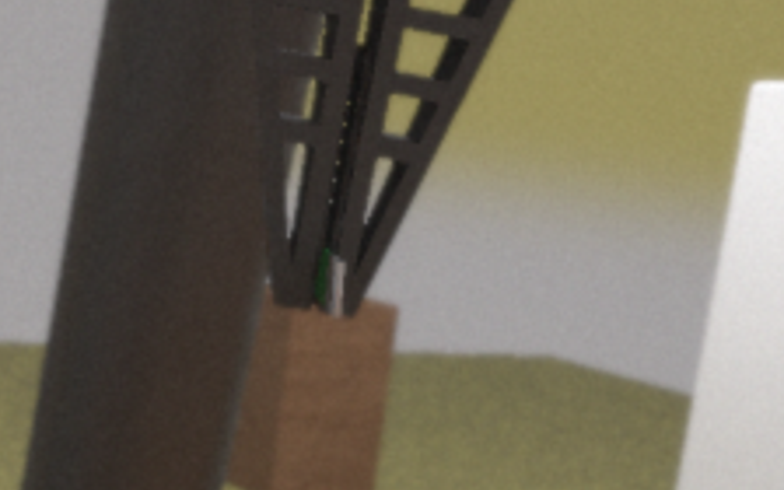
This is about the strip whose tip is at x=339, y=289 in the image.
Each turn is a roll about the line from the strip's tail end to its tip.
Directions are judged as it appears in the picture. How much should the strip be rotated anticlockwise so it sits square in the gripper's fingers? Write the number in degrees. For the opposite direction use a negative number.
-5.6
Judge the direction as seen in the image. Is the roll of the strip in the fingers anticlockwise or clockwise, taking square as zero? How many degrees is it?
5.6° anticlockwise
